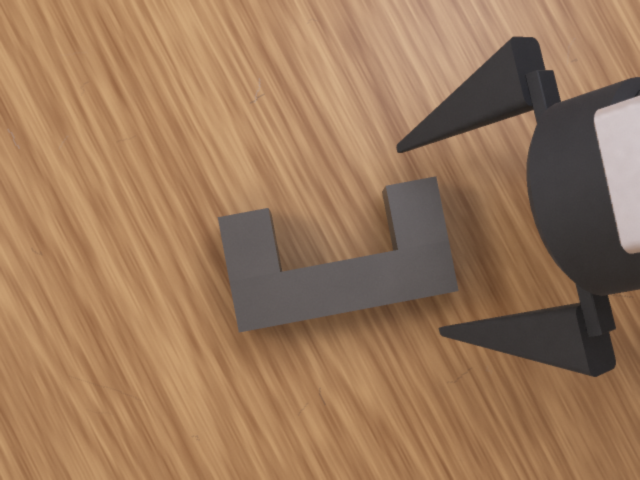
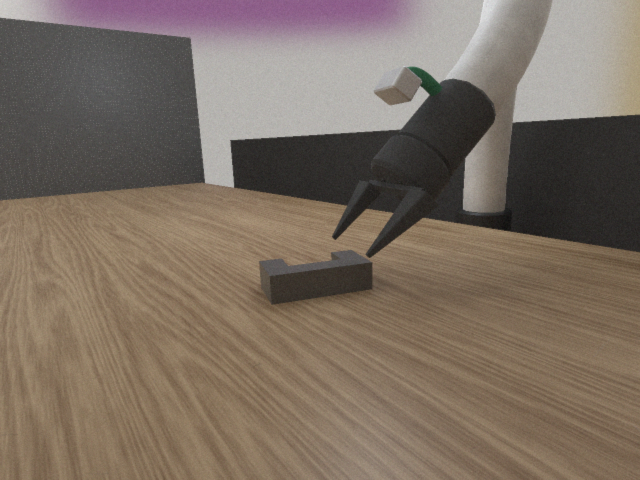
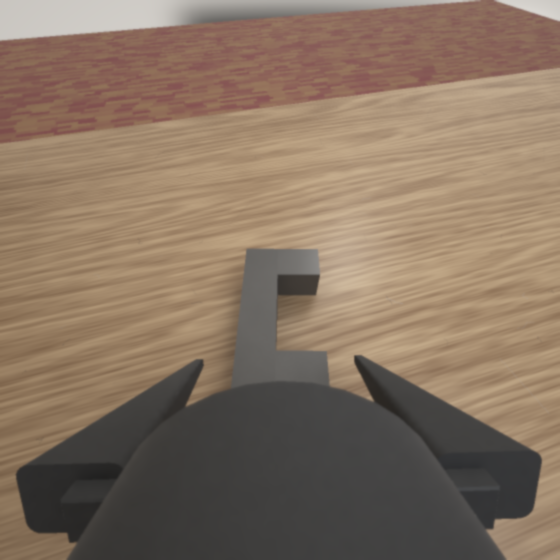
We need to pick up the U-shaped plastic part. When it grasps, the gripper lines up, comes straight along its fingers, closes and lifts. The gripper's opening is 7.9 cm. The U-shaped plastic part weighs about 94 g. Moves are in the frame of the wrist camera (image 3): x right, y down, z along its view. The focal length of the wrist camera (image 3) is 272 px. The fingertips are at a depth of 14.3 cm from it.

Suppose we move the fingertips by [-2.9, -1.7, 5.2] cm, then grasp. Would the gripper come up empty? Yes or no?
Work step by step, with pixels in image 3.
Open fingertips: [182, 316] and [293, 313]
Their height above the table: 0.6 cm
Way in: clear.
The fingers overlap it by 3.3 cm from their tips.
Width at the pads: 2.2 cm
Once gripped, the pads press on it head-on.
Weight: about 94 g
Center of mass: [274, 318]
The pads can hold that.
Answer: No
